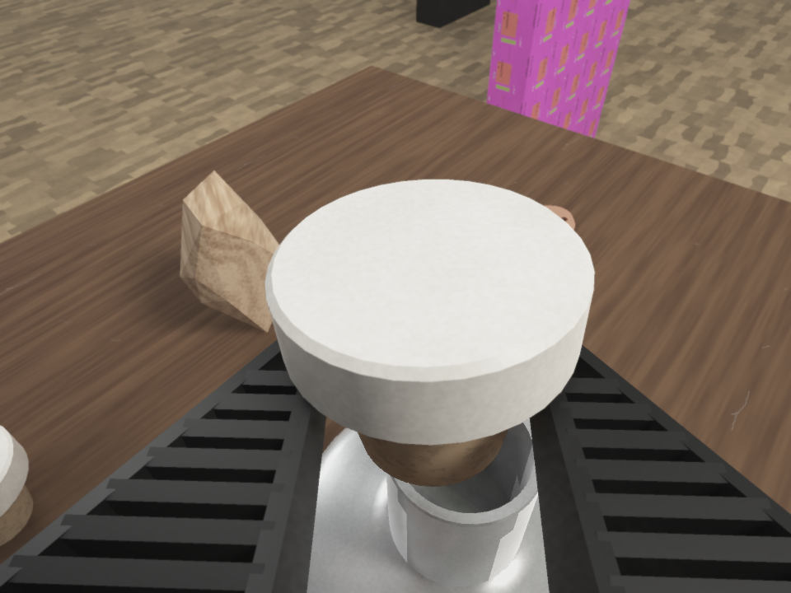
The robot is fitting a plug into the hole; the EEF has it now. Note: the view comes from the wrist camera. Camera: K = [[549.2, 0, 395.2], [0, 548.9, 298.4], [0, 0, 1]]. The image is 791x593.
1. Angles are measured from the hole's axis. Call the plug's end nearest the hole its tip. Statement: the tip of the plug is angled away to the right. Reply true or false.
true
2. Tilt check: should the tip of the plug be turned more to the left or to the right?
left
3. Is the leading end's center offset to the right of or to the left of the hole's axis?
Left
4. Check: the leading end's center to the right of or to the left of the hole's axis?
Left
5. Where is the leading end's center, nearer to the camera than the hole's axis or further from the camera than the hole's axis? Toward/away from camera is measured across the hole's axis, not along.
Nearer
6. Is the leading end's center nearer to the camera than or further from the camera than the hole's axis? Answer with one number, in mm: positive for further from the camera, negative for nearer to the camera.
-12
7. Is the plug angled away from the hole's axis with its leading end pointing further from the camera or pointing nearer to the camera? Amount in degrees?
4° nearer
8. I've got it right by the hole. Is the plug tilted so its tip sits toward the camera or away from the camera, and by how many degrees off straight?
Tip toward the camera, 4°
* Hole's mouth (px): [464, 446]
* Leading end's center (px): [431, 421]
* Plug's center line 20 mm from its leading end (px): [428, 330]
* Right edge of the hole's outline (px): [534, 455]
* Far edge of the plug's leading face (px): [439, 367]
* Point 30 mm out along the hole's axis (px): [477, 354]
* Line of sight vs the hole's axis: 31°
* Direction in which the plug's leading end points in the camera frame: [0.06, 0.76, 0.64]
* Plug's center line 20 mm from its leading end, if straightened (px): [436, 338]
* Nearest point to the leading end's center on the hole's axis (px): [475, 367]
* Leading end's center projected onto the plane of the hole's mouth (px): [427, 496]
